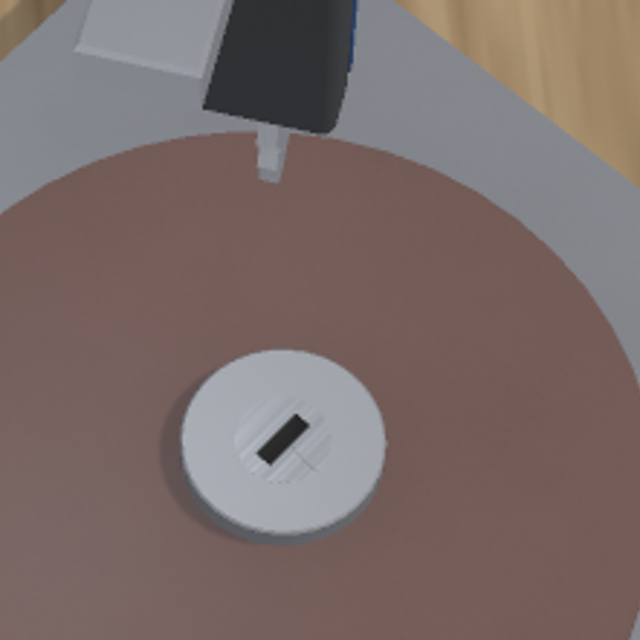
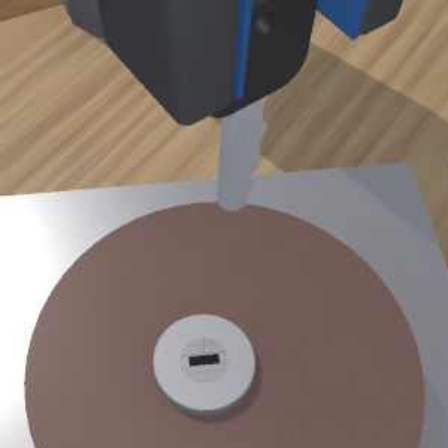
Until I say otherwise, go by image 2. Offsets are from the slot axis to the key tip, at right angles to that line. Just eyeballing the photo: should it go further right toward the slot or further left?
It should go further left.
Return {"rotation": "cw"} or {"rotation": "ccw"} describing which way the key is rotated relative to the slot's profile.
{"rotation": "ccw"}
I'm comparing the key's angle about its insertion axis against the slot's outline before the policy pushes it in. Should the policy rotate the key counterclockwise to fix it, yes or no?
No.
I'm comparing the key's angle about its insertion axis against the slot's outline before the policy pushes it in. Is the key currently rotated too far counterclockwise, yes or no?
Yes.
